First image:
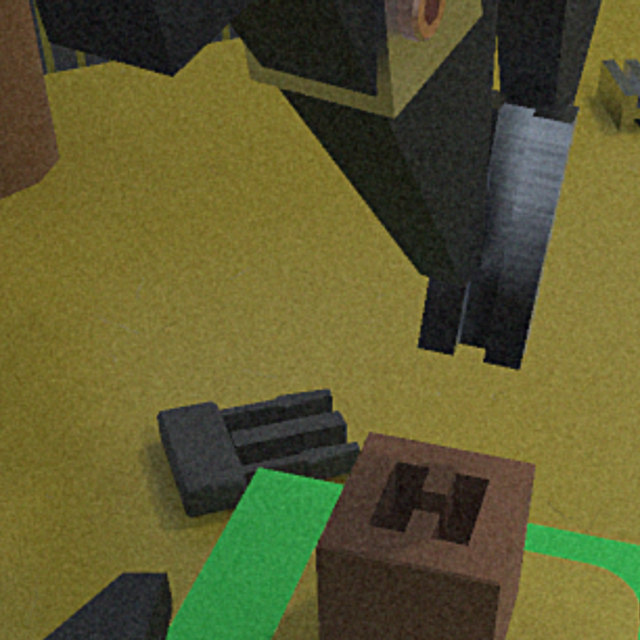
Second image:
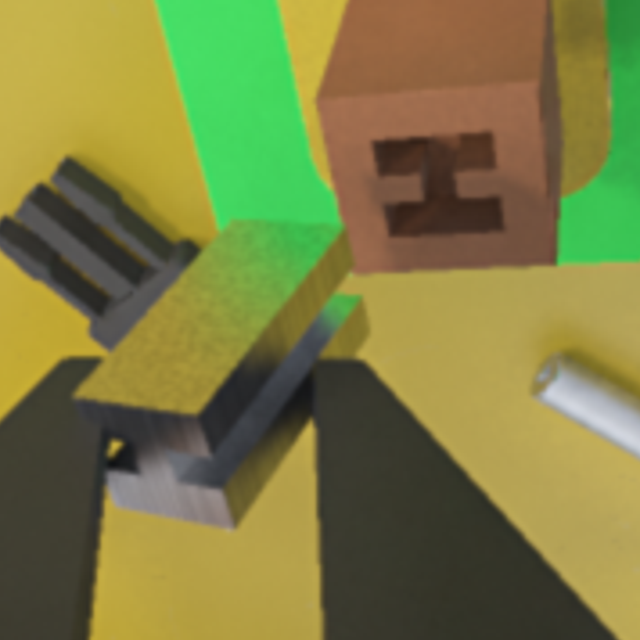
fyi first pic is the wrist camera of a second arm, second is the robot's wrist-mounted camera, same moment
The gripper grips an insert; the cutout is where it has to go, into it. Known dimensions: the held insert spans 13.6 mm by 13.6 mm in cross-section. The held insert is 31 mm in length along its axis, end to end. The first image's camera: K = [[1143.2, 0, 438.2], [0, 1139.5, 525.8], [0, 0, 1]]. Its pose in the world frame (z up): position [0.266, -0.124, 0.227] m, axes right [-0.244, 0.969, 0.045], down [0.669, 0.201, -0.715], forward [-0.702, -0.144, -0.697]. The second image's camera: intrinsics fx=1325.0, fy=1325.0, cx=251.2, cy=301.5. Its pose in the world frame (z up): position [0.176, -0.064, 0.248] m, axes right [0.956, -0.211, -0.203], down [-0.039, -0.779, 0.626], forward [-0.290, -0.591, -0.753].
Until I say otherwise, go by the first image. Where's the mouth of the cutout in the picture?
(430, 501)
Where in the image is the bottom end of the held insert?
(475, 342)
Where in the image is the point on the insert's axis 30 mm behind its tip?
(520, 111)
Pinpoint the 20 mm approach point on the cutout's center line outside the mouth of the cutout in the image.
(436, 386)
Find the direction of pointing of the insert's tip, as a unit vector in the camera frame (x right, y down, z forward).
[-0.17, 0.85, 0.49]
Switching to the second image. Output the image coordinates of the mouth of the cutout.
(438, 186)
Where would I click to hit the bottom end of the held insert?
(302, 275)
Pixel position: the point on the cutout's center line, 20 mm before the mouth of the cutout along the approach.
(420, 293)
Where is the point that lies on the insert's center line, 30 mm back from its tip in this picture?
(158, 456)
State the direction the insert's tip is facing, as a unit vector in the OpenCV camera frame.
[0.46, -0.57, 0.68]
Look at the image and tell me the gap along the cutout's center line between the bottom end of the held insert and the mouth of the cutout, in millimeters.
19 mm
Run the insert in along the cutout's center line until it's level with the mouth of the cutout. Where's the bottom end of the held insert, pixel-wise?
(329, 177)
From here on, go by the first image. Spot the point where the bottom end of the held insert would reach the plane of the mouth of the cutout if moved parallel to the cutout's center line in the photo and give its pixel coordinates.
(466, 448)
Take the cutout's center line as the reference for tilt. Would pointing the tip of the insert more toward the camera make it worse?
Yes
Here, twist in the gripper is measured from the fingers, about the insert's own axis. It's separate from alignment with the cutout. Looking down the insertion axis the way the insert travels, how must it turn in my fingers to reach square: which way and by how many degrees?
Clockwise, 15.8 degrees
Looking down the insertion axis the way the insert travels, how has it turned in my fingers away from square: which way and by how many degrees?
Counterclockwise, 15.8 degrees
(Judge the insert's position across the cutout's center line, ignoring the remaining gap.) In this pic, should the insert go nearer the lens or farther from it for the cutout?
Nearer
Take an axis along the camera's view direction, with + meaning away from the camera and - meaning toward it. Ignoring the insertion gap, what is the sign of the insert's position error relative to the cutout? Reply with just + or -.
+
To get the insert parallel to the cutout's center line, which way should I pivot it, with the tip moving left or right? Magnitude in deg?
Right, 6.3°
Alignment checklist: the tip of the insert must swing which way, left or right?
right
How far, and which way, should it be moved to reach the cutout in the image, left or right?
5 mm left
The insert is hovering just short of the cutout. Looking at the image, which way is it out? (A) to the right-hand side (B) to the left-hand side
A
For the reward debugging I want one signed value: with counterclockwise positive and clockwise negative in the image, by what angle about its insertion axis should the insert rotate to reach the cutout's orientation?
-3.0°
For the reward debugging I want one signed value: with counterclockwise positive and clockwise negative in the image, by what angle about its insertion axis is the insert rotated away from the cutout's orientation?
3.0°
